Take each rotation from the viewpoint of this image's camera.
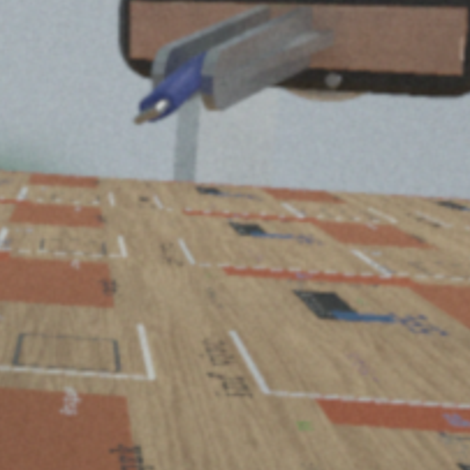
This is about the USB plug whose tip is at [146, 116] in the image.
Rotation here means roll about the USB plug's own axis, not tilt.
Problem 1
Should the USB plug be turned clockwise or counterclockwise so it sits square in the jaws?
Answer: clockwise

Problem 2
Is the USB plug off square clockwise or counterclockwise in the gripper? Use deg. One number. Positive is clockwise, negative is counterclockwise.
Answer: -29
